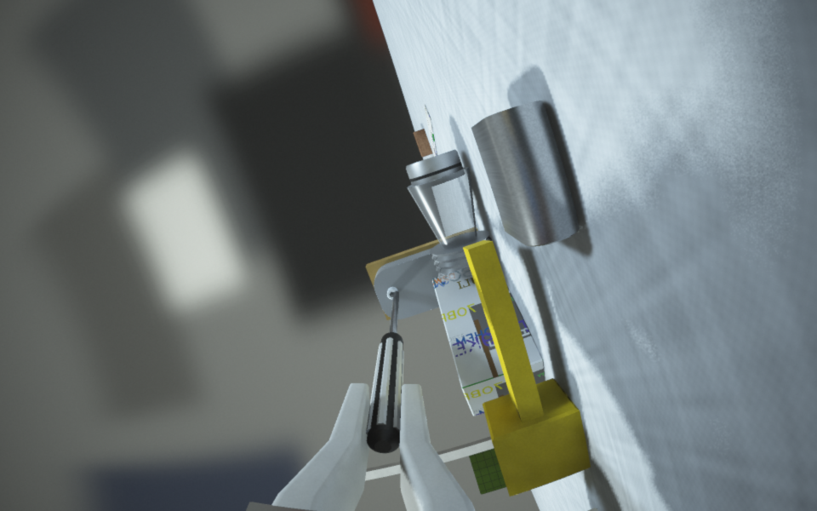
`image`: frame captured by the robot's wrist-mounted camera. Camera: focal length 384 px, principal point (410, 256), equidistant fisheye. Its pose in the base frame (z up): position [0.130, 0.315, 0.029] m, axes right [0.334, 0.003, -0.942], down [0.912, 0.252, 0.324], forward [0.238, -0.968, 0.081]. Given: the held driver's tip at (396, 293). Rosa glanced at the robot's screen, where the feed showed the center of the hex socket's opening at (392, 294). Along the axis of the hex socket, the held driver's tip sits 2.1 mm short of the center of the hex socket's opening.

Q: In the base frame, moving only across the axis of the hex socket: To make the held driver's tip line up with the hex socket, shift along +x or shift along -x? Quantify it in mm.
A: +x, 0.5 mm

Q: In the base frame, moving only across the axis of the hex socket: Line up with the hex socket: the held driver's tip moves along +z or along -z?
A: +z

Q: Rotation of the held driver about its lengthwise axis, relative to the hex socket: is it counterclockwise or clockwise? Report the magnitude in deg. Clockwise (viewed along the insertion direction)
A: Unclear from this view: somewhere between 41 degrees clockwise and 1 degree counterclockwise. I'd look again from closer, or from another side.

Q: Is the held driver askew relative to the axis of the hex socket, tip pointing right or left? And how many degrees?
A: 0 degrees

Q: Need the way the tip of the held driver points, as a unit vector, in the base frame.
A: [0.01, -1.00, 0.00]

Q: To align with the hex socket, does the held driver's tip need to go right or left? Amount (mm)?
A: left, 2.6 mm

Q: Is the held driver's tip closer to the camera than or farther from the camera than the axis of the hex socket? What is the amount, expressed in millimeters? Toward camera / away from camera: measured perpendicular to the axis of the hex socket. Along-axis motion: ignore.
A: closer, 1.9 mm

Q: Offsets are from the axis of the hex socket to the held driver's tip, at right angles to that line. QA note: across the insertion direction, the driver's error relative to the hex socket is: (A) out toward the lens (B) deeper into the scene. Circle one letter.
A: A

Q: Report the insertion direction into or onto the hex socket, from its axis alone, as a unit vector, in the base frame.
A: [0.01, -1.00, 0.00]
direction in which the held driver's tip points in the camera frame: [0.00, -0.24, 0.97]
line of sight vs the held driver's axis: 19 degrees
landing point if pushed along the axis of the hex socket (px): (396, 292)
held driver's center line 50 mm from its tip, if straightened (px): (393, 324)
